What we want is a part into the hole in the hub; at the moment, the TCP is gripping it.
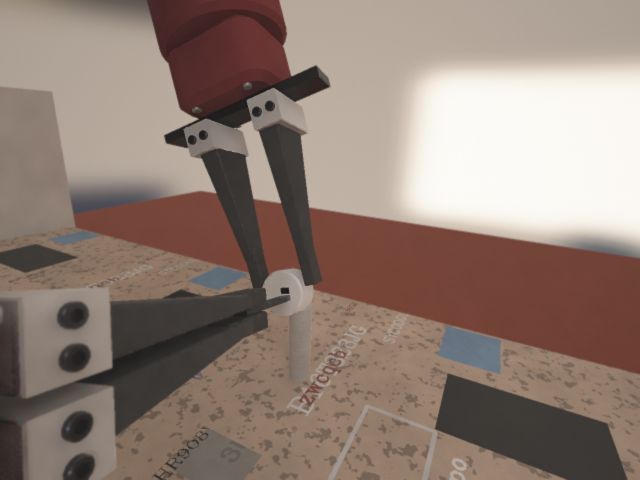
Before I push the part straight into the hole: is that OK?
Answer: No. Tilt the part's rear end 2° away from the viewer, pivoting on its tip. Move the part 4.0 mm toward the top of the picture and 0.8 mm away from the viewer. Then slide it straight in.
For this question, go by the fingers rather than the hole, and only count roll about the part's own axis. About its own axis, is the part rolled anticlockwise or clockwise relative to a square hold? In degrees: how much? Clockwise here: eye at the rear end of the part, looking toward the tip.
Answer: Unclear from this view: probably between 24° clockwise and 7° anticlockwise. I'd look again from closer, or from another side.
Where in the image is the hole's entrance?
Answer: [284, 290]
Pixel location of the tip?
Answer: [286, 297]
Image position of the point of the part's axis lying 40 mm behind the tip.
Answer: [249, 310]
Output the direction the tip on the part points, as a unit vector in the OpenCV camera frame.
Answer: [0.32, 0.02, 0.95]
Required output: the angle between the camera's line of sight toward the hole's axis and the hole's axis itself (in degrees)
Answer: 28°
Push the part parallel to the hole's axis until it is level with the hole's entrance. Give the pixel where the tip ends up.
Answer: [288, 297]
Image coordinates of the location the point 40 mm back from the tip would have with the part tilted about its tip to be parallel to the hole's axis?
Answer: [246, 310]
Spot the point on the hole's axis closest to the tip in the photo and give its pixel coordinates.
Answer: [283, 291]
